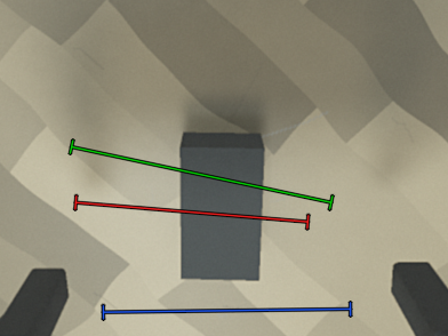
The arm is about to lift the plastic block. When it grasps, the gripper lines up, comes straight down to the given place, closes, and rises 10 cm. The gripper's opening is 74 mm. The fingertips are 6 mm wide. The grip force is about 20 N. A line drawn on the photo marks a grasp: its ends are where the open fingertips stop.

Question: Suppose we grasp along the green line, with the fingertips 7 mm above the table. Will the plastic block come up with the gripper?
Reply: Yes
